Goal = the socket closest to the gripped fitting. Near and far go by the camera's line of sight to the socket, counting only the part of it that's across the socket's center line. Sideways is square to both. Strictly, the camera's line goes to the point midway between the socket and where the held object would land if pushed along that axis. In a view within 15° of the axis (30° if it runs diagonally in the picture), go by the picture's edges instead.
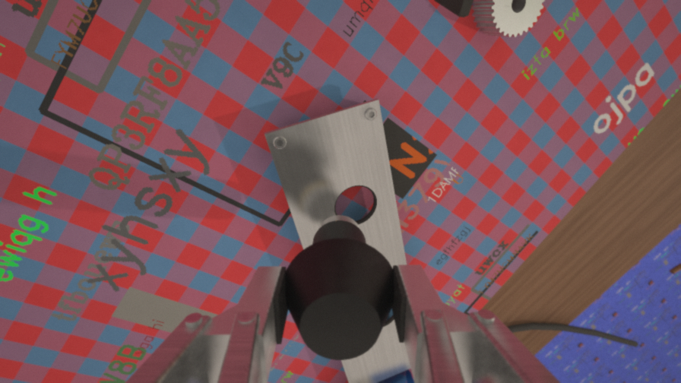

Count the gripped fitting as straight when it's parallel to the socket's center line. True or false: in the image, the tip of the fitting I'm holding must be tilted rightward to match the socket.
False
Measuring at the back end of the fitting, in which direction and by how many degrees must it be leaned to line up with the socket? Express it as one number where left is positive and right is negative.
-10°
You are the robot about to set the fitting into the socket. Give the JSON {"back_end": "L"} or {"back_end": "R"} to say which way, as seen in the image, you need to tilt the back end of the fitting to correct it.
{"back_end": "R"}
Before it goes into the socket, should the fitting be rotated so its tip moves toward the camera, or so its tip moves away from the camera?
It should be rotated so its tip moves toward the camera.
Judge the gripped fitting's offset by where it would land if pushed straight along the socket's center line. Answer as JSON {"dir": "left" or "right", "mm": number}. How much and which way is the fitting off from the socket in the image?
{"dir": "left", "mm": 15.2}
